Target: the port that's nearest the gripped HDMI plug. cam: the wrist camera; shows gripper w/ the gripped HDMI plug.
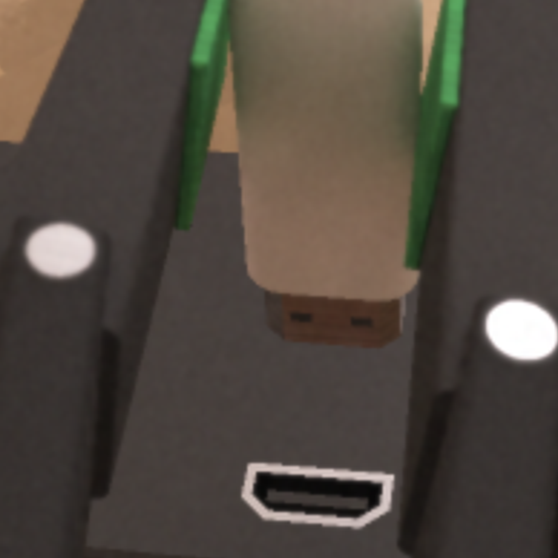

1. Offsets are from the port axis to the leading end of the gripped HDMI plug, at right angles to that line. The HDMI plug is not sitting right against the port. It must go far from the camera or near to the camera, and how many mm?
Near to the camera, by 3 mm.
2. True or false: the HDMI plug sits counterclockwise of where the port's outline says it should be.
True.
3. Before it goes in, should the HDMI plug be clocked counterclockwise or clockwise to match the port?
clockwise
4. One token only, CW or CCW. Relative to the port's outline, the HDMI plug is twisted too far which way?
CCW
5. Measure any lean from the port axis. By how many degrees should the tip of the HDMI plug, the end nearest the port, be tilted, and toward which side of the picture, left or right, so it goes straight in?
3.9° to the right
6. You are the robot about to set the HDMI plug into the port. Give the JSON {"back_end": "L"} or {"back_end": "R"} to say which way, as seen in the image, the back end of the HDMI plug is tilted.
{"back_end": "R"}
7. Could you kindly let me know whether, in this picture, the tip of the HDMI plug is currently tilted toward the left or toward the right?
The tip is tilted toward the left.
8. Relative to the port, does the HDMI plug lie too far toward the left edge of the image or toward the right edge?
It lies too far toward the right edge.
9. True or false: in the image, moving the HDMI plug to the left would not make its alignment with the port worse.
True
